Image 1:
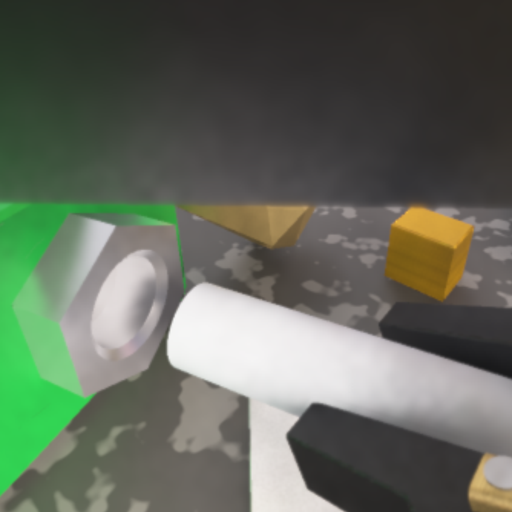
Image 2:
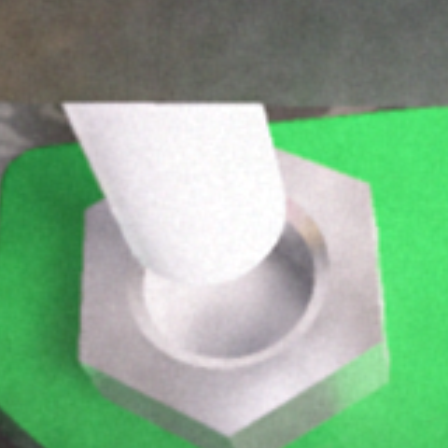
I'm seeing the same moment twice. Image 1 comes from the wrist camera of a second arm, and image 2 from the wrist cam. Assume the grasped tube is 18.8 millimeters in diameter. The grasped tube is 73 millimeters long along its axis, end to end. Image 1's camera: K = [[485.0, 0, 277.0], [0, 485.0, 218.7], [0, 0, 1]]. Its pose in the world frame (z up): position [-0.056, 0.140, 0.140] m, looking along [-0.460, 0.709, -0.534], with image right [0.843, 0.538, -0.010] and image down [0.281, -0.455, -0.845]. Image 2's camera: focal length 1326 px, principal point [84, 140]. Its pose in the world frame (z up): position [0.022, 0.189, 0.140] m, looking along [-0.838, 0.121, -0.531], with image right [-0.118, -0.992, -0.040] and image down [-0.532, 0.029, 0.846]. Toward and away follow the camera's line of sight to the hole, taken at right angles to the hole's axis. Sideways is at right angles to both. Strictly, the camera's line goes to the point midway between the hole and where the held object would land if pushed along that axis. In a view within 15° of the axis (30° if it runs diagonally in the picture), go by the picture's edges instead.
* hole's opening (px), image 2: [225, 271]
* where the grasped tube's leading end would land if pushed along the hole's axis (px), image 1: [133, 303]
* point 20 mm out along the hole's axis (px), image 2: [197, 193]
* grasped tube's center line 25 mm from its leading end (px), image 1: [301, 363]
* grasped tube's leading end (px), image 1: [194, 325]
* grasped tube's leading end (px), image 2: [202, 211]
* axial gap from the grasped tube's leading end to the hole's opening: 16.5 mm
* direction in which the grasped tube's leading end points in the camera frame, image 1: [-0.90, -0.22, 0.36]
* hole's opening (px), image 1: [133, 304]
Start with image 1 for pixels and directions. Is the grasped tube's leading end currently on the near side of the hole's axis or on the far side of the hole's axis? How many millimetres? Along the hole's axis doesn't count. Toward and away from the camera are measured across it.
near side, 0.3 mm
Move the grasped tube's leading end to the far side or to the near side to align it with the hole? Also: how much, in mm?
far side, 0.3 mm
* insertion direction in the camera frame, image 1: [-0.91, -0.22, 0.36]
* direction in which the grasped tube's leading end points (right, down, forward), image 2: [0.24, 0.53, 0.81]
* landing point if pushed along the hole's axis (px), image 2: [225, 274]
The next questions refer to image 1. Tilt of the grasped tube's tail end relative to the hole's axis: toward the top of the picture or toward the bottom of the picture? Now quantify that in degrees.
0°
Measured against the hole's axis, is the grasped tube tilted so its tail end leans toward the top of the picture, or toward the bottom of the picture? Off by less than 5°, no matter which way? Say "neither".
neither
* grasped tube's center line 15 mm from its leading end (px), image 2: [178, 142]
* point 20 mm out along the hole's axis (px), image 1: [208, 331]
